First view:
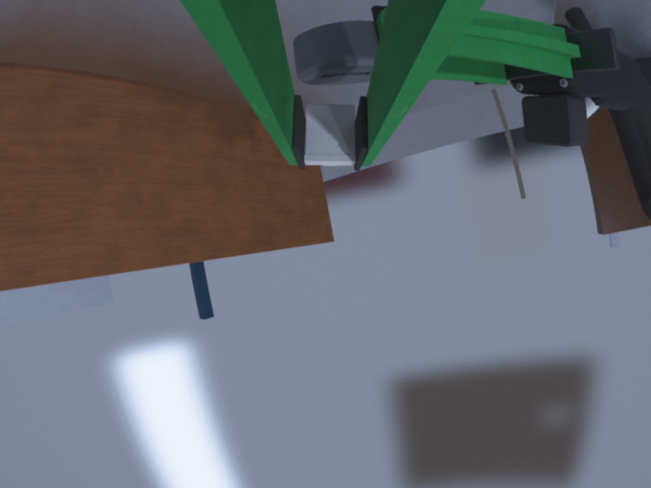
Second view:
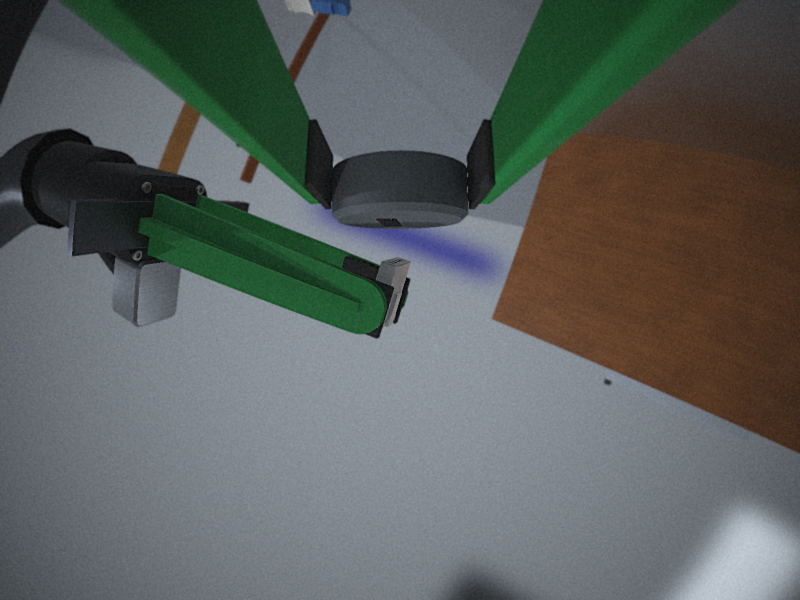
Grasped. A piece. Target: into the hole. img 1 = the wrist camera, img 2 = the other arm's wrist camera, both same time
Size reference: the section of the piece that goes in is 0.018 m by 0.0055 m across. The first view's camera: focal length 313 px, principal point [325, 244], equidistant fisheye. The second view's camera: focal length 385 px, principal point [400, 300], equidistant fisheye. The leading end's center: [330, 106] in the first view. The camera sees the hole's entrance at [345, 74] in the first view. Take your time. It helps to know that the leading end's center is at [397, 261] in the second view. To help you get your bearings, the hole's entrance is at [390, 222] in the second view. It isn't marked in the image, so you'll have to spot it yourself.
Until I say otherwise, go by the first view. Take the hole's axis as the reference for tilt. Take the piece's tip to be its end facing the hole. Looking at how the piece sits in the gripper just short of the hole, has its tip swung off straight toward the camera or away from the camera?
Its tip has swung 20.1° away from the camera.
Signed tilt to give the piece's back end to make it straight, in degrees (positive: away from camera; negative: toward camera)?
+20.1°
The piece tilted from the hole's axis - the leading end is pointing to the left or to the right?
right
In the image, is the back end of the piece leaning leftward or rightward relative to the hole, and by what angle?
Leftward, 5.9°
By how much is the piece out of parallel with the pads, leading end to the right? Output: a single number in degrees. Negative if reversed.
0.0
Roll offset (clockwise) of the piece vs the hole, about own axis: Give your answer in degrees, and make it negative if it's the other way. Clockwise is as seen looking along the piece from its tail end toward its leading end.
-8.7
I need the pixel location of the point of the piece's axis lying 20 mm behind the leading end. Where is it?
[329, 156]
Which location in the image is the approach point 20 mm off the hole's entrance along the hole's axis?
[351, 125]
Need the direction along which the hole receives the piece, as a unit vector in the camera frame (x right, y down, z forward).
[-0.11, -0.94, -0.33]
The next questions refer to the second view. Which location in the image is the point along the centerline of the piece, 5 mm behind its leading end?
[392, 275]
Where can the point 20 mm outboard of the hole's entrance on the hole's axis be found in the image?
[390, 285]
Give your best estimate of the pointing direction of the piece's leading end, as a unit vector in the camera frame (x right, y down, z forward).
[0.28, -0.92, -0.26]
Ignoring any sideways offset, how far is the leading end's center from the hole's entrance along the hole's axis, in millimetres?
12.0 mm
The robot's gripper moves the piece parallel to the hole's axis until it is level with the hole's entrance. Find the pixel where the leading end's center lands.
[396, 225]
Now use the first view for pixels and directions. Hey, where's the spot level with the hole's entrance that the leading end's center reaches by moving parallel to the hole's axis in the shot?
[326, 76]
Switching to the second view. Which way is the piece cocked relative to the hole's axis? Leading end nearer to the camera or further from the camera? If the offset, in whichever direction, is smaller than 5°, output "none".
nearer
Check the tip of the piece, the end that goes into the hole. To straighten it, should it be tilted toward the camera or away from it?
Away from it
